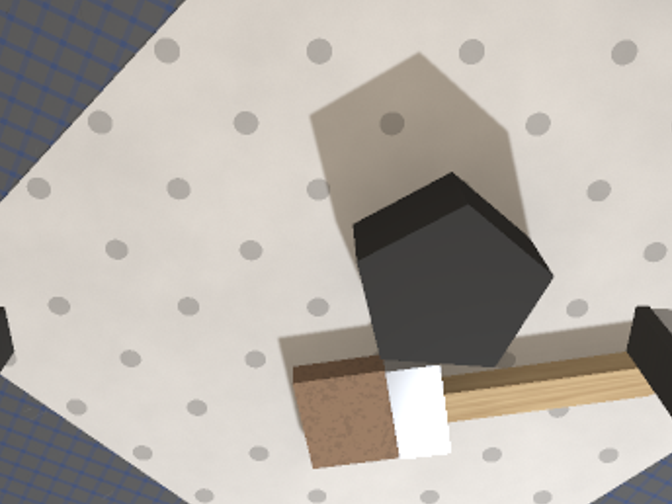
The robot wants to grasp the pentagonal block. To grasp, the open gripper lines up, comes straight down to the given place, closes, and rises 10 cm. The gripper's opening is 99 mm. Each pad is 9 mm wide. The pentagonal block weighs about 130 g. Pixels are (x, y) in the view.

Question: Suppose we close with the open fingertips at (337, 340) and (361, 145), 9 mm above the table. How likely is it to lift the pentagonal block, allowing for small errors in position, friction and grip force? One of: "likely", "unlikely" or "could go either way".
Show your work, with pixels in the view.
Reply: Way in: clear.
The fingers overlap it by 23 mm from their tips.
They only catch its edge, so the first finger pushes it aside.
Answer: unlikely
